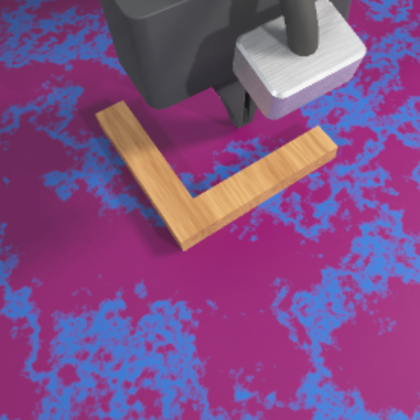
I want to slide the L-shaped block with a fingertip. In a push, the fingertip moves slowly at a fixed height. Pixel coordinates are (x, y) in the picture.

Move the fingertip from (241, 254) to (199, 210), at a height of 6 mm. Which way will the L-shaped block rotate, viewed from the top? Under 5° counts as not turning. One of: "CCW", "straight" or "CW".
CW
